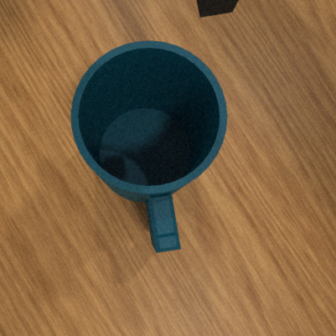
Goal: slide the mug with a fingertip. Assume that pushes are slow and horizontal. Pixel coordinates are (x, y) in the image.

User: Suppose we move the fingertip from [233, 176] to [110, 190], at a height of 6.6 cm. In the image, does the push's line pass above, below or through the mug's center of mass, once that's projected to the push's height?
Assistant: Below it

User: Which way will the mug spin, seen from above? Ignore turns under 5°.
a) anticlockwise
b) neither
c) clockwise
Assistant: c
